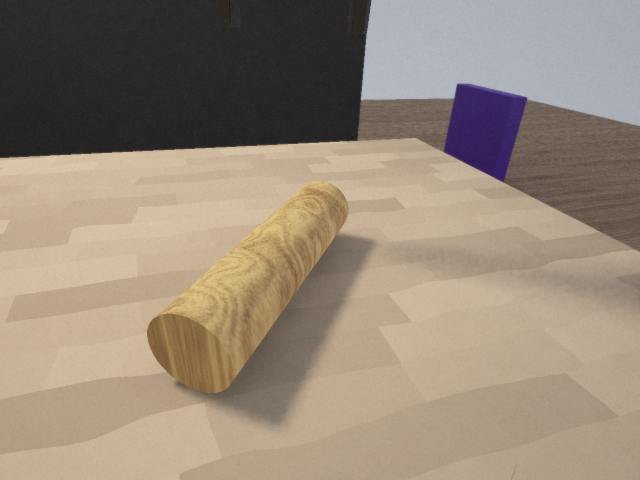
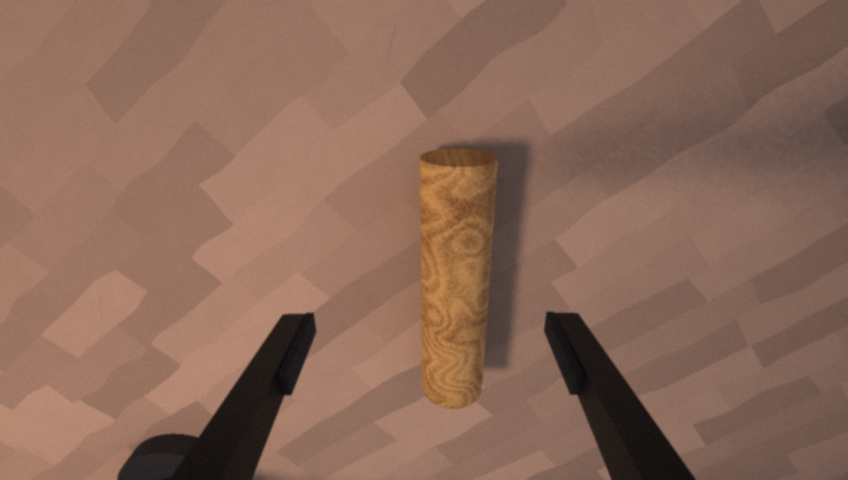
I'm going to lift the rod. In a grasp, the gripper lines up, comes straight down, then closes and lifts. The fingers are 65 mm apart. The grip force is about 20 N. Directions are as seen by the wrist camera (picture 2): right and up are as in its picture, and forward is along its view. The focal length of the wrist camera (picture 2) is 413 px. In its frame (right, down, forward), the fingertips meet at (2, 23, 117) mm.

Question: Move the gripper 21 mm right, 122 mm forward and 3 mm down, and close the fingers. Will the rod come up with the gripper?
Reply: Yes.
